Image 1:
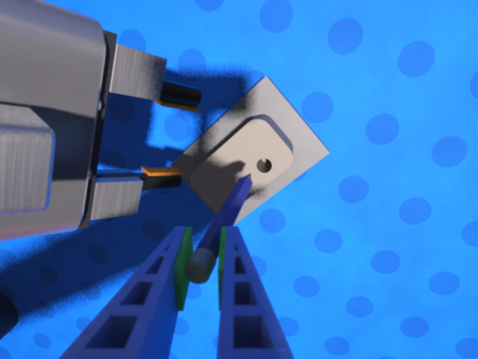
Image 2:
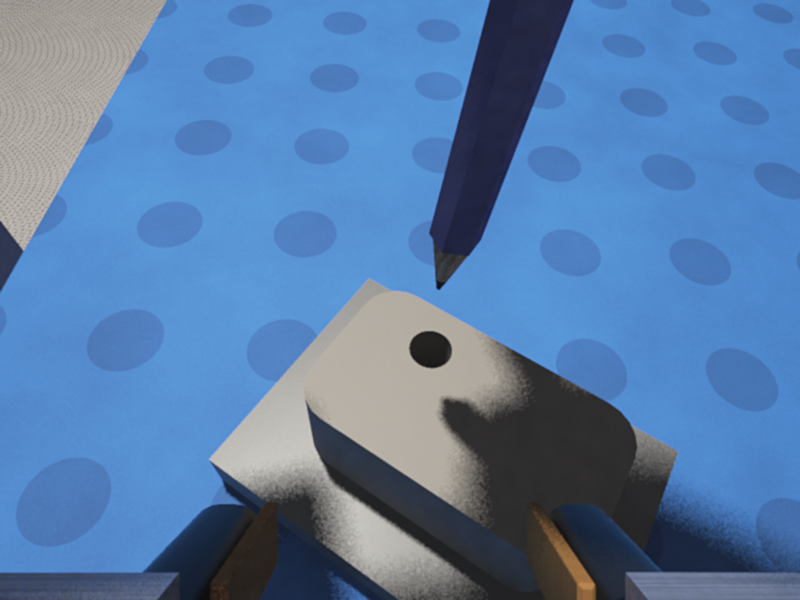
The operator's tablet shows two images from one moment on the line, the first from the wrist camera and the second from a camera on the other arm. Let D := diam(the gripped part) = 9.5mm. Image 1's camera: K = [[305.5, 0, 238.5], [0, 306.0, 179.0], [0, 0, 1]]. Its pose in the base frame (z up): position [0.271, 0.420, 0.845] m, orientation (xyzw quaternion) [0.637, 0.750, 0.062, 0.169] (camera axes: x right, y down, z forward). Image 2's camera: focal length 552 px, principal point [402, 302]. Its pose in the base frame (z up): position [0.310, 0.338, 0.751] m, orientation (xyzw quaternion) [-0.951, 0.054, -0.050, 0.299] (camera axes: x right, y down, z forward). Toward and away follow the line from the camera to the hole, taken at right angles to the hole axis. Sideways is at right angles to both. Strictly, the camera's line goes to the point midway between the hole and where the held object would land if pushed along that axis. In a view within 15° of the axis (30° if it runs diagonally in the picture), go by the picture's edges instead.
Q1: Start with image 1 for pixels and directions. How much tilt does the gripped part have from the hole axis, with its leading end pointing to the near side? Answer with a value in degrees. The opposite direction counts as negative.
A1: +4
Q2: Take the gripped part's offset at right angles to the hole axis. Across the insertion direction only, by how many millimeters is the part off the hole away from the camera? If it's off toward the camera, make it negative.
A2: -1.7 mm
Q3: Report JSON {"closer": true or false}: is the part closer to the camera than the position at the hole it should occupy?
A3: {"closer": true}
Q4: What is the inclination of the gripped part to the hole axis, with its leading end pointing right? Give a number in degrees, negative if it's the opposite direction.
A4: +1
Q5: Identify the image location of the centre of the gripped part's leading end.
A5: [250, 174]
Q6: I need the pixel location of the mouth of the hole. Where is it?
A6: [264, 165]
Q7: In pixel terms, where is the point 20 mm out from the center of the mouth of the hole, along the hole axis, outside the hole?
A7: [261, 173]
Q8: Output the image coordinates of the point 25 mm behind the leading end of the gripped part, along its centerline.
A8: [241, 189]
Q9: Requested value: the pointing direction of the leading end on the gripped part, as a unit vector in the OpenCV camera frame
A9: [0.22, -0.36, 0.91]
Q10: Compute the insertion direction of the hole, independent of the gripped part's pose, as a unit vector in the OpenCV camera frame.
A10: [0.17, -0.31, 0.94]
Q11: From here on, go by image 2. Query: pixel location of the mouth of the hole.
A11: [430, 349]
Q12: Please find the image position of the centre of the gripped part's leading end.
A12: [438, 288]
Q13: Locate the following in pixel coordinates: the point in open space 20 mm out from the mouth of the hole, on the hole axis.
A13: [439, 305]
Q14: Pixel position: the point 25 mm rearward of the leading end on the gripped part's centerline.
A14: [466, 202]
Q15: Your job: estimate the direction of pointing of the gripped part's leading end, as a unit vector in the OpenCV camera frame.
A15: [-0.13, 0.55, 0.83]
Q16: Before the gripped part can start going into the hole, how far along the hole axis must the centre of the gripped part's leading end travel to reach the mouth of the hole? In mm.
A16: 35.5 mm
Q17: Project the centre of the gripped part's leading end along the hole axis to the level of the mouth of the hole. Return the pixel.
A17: [422, 370]
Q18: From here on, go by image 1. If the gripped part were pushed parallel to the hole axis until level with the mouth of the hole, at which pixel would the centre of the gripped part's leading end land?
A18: [256, 160]
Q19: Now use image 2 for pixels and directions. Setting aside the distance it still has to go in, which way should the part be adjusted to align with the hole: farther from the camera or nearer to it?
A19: Farther
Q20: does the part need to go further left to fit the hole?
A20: no
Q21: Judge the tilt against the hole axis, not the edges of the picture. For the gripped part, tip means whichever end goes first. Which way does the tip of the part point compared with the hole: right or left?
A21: Left
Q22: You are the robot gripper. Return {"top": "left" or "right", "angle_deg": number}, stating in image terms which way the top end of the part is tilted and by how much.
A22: {"top": "right", "angle_deg": 4}
